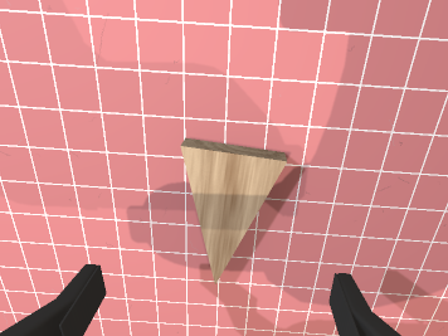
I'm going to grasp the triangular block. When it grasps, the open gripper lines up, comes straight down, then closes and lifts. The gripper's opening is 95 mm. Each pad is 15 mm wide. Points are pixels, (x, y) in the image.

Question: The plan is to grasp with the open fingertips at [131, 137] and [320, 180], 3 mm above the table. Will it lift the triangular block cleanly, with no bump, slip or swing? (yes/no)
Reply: yes
